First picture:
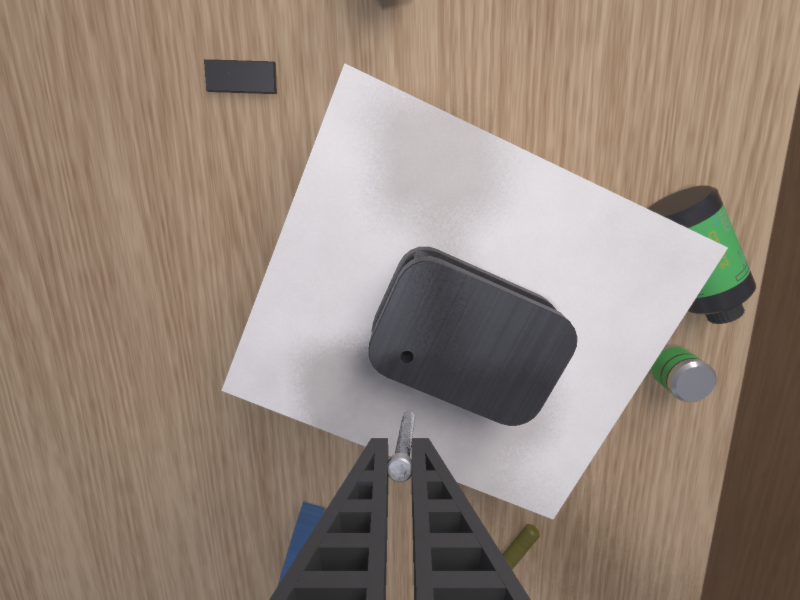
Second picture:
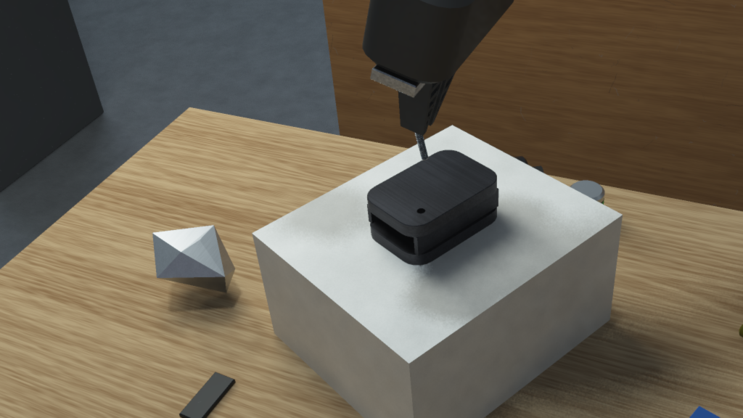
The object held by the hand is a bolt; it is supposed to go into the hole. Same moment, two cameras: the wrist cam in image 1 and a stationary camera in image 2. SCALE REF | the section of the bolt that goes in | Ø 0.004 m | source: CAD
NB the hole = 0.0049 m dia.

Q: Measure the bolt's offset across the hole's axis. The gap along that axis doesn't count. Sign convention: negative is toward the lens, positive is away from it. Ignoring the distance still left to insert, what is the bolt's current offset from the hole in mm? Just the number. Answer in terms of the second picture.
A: -1.6
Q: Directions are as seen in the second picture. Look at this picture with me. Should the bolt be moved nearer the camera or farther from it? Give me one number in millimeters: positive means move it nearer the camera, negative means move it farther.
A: -1.6 mm
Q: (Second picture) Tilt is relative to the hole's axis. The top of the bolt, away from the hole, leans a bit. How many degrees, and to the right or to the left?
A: 9° to the left
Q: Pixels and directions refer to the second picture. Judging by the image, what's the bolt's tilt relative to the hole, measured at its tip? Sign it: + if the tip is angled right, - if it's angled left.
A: 9°
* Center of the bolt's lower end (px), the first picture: (408, 417)
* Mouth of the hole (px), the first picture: (406, 356)
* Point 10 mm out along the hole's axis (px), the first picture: (407, 368)
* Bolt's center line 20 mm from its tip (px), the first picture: (403, 446)
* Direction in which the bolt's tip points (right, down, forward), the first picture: [0.09, -0.15, 0.99]
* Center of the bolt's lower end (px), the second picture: (424, 158)
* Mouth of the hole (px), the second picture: (421, 210)
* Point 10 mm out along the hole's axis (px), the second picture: (420, 196)
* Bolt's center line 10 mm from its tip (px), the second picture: (421, 142)
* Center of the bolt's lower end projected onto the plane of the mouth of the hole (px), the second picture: (428, 212)
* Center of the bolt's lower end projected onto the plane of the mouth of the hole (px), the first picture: (407, 367)
